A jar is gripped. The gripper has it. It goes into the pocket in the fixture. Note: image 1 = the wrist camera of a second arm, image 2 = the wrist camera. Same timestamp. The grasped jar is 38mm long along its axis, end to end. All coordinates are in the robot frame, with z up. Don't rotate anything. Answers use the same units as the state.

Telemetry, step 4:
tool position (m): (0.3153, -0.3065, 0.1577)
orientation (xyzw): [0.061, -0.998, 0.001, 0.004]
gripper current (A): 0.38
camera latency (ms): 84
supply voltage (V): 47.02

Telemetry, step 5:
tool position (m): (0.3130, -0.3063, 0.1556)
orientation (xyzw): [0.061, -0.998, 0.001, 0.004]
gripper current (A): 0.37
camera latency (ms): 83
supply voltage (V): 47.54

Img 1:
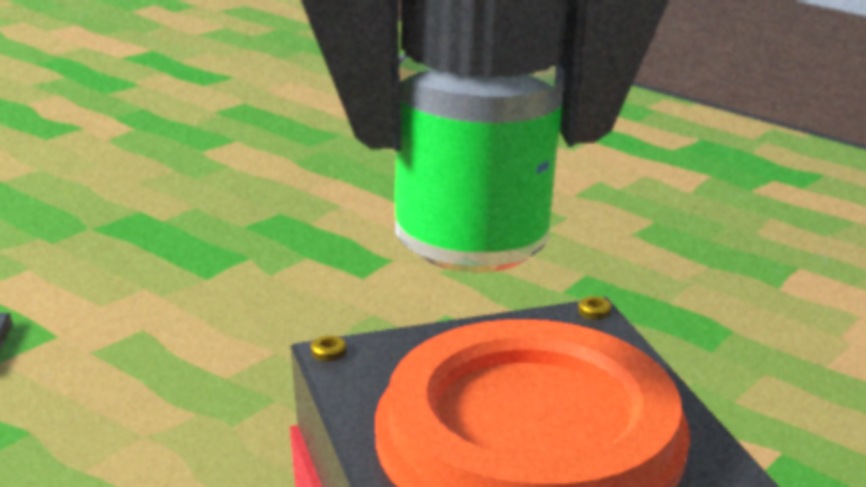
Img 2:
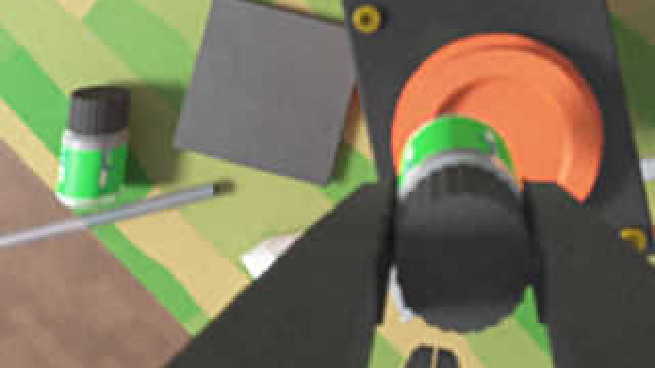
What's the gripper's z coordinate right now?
0.1556 m
